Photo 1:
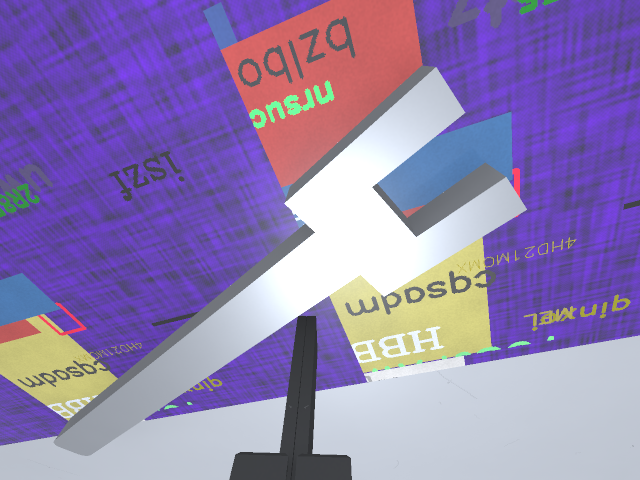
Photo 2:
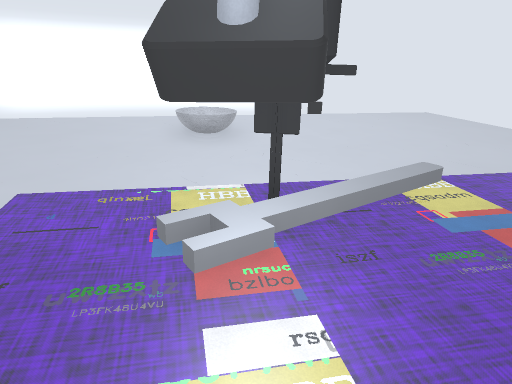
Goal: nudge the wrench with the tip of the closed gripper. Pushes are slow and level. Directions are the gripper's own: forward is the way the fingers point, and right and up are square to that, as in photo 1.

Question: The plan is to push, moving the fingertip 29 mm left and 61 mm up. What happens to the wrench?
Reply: It slides, and turns counterclockwise by about 25° (seen from above).

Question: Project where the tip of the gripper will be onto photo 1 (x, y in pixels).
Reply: (207, 199)
